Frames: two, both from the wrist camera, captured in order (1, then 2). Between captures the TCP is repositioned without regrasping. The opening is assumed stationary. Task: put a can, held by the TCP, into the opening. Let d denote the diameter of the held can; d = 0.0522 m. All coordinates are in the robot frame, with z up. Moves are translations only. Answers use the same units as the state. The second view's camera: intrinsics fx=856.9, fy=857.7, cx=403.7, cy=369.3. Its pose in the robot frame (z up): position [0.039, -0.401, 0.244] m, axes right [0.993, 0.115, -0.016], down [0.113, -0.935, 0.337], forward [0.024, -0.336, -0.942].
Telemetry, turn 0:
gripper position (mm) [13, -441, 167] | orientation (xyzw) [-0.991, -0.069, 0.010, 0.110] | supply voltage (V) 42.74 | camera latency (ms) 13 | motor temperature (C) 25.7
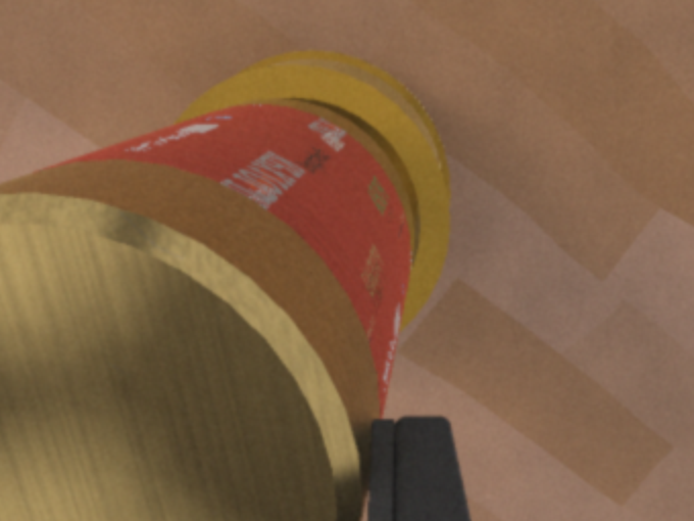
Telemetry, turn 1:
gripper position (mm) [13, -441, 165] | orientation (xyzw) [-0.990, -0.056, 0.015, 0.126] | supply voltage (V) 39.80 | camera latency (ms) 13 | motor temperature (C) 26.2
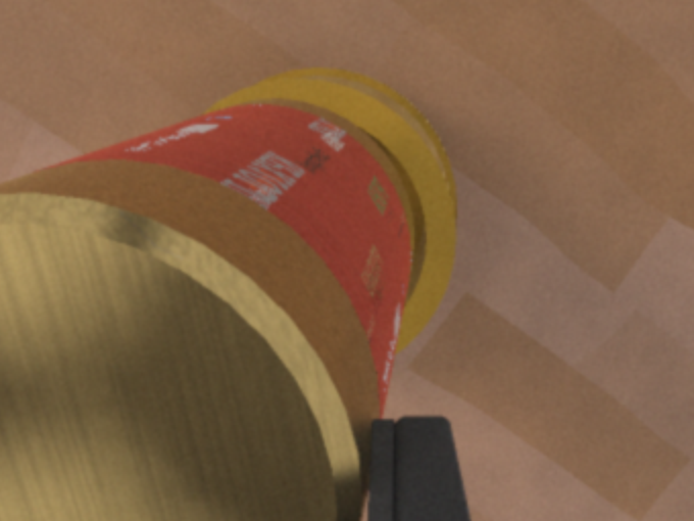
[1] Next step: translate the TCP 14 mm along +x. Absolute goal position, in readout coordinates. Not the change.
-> [27, -441, 165]

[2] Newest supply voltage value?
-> 39.80 V
